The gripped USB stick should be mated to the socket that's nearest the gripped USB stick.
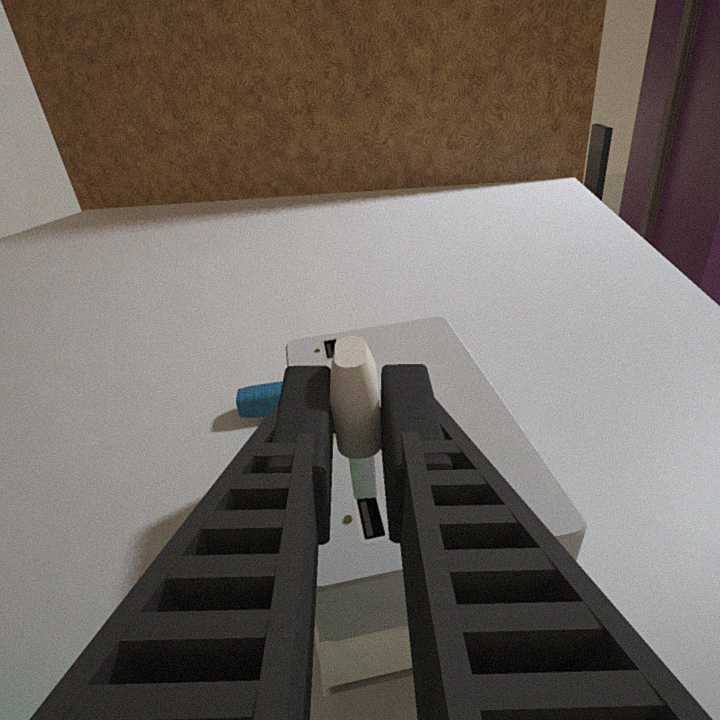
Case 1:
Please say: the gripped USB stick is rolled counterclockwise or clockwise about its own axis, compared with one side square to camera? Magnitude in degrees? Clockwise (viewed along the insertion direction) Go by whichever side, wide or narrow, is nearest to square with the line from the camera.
Clockwise, 3°
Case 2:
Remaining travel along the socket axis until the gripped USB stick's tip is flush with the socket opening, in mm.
17.6 mm
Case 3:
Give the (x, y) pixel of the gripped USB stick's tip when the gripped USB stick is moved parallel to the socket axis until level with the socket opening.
[370, 528]
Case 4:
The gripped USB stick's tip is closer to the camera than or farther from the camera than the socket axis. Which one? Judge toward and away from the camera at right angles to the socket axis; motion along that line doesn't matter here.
Closer
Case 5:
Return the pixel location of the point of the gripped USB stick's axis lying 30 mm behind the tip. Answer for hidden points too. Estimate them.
[350, 352]
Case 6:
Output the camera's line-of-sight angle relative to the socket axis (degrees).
37°
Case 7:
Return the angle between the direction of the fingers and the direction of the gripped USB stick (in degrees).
89°
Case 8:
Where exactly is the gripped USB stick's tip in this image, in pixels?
[364, 475]
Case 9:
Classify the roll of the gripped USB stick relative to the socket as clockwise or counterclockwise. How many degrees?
Clockwise, 8°
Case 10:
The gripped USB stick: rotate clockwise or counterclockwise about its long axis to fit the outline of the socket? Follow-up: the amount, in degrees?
Counterclockwise, 8°
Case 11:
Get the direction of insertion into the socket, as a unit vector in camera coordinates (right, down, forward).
[0.08, 0.82, 0.56]
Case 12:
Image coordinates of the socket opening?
[370, 515]
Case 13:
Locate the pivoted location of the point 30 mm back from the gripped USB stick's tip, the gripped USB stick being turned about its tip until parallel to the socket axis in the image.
[350, 352]
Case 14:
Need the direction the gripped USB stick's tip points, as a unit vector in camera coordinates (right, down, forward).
[0.08, 0.82, 0.56]
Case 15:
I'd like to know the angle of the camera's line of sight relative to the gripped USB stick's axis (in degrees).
42°
